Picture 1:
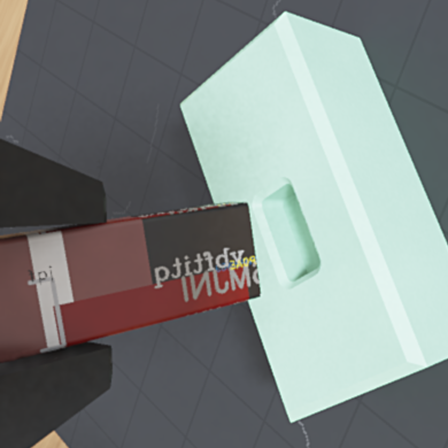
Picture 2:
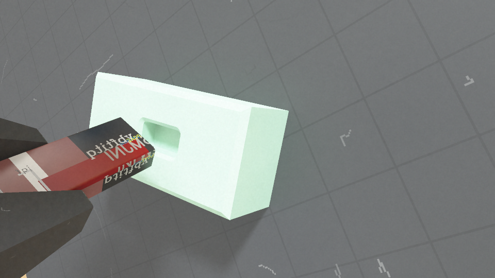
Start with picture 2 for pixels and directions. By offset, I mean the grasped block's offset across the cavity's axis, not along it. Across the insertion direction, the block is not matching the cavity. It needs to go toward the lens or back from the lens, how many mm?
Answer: Back from the lens, 2.1 mm.
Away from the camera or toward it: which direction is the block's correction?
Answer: Away from the camera.
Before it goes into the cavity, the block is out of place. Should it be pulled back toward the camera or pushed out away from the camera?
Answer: Pushed out
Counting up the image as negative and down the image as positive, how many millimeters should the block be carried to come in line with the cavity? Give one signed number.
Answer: -0.7 mm
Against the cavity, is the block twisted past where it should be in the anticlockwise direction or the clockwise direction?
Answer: clockwise
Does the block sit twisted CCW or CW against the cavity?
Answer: It sits twisted 25° CW.
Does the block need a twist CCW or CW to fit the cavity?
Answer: It needs a 25° twist CCW.
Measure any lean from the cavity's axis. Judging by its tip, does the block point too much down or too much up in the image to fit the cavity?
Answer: up
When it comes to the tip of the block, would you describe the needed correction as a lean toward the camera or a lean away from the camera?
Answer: Away
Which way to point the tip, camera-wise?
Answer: Away from the camera.
